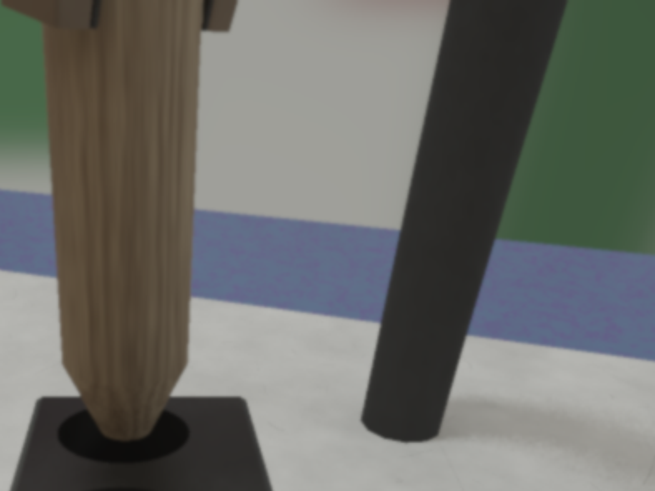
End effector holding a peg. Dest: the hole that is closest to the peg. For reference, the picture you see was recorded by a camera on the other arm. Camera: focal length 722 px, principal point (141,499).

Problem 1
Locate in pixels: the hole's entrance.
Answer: (123,431)

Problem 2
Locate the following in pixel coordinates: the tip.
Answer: (125,428)

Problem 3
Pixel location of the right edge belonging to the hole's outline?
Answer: (189,430)

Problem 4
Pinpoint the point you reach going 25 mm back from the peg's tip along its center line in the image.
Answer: (124,301)

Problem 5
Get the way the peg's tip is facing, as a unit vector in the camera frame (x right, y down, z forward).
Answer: [0.00, 0.85, 0.53]

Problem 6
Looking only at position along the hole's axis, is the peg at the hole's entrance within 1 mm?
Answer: yes

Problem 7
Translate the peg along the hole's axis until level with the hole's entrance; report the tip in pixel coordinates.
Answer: (125,429)

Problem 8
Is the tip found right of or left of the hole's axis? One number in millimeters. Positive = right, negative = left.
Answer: 0.5
